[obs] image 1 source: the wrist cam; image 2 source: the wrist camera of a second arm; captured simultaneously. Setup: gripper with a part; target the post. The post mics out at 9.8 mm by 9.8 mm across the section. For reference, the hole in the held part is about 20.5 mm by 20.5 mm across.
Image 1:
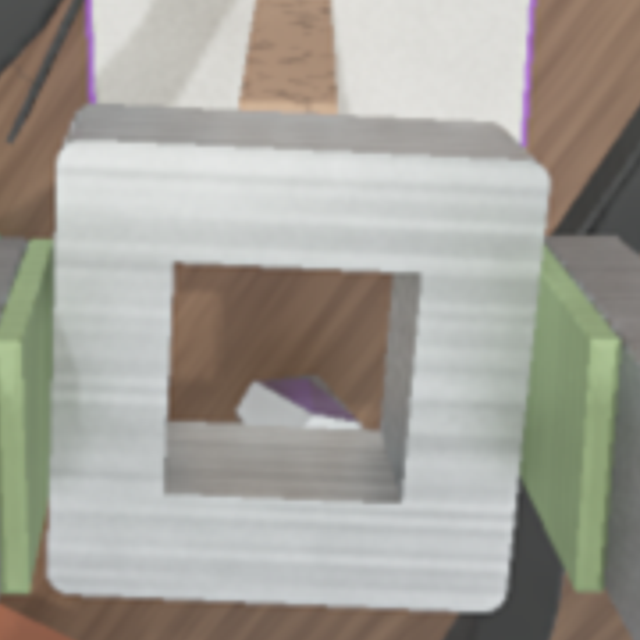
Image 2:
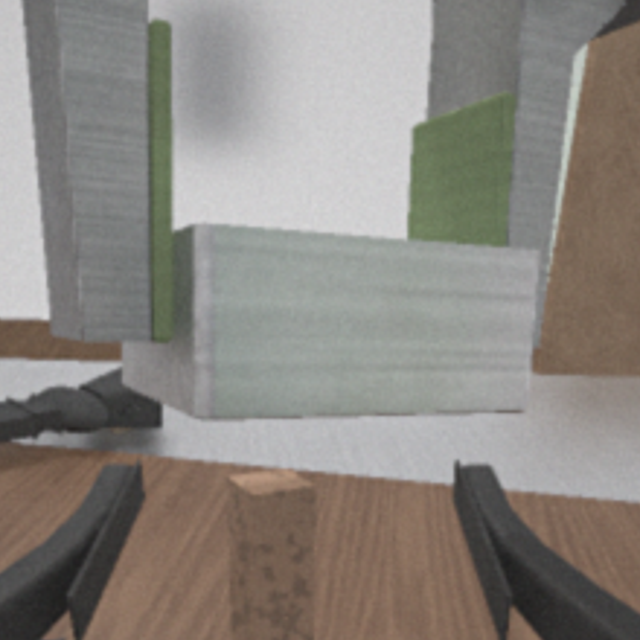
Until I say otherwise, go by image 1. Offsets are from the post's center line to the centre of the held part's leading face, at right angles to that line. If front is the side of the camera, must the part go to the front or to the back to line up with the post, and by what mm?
To the front, 13 mm.
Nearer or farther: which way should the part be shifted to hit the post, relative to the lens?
Nearer
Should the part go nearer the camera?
Yes
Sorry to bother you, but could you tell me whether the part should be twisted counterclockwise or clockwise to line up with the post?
Counterclockwise
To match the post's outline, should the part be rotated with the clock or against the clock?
against
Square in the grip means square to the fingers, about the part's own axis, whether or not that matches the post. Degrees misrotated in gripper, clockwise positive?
+3°
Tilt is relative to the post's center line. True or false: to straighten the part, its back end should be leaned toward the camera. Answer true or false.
false
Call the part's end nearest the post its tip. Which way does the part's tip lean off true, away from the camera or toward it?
Away
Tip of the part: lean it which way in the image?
Right
